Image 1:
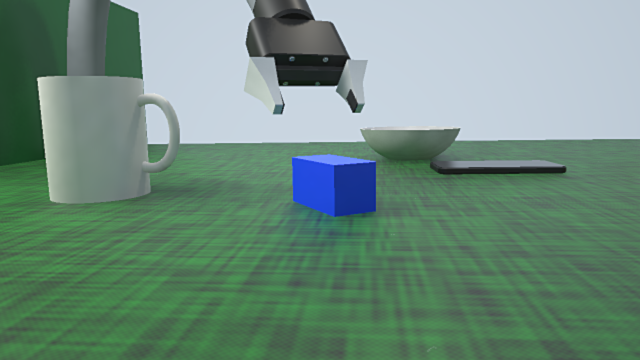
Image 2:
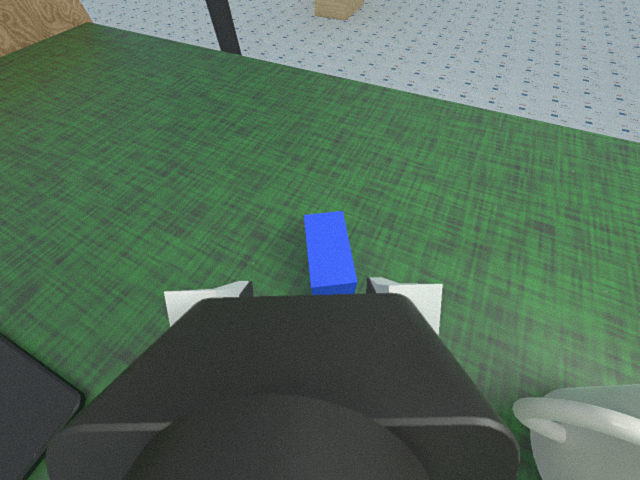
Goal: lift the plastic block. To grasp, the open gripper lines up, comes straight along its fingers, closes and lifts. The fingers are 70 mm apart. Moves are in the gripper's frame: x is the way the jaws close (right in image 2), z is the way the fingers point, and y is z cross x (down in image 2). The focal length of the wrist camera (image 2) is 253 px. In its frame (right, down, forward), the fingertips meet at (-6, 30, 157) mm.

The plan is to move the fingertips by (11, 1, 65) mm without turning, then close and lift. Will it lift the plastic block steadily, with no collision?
Yes

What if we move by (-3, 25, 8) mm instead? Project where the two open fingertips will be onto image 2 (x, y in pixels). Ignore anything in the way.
(255, 319) and (359, 317)

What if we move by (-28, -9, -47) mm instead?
(157, 315) and (318, 311)

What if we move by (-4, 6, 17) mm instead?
(254, 287) and (356, 284)

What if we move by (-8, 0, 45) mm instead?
(258, 266) and (346, 264)

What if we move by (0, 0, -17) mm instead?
(244, 302) and (371, 299)

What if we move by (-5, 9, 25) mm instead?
(257, 287) and (353, 284)

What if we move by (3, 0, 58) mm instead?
(274, 261) and (357, 259)
